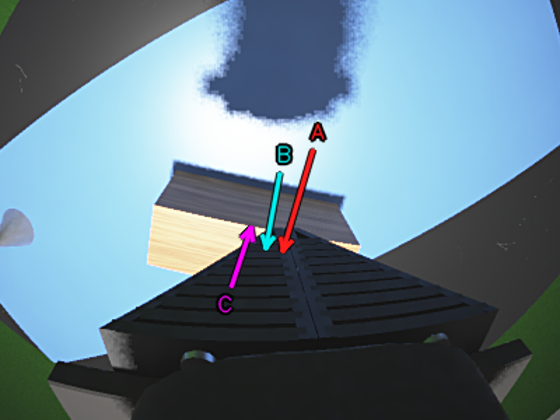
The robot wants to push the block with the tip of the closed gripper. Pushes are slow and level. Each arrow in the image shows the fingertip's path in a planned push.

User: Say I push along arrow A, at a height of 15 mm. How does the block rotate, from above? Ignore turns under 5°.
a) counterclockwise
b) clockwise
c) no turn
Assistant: b
